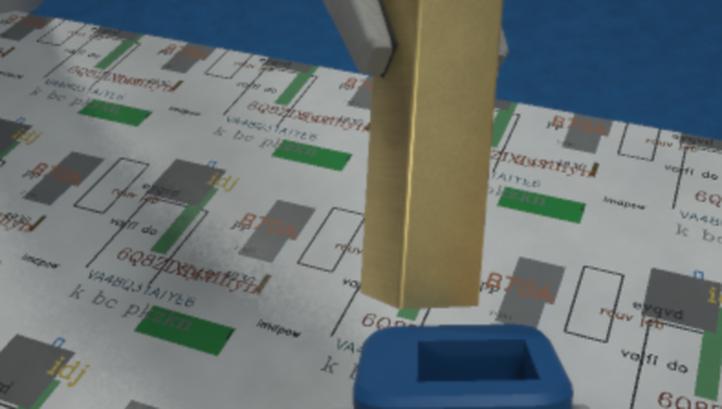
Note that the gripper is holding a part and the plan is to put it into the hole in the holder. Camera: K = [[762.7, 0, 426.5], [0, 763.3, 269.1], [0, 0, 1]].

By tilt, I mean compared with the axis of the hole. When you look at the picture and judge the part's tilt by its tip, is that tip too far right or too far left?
The tip is too far left.
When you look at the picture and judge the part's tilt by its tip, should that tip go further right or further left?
The tip should go further right.
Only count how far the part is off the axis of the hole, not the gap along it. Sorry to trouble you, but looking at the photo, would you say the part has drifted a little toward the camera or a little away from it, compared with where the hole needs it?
away
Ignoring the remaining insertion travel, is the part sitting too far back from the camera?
Yes.
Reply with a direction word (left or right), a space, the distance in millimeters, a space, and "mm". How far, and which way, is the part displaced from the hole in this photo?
left 11.0 mm
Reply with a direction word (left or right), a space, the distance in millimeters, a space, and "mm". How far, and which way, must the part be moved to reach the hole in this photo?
right 11.0 mm
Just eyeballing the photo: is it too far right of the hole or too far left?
It's too far left.
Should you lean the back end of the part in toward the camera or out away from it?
toward
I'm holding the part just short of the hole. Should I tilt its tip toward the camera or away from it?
Away from the camera.
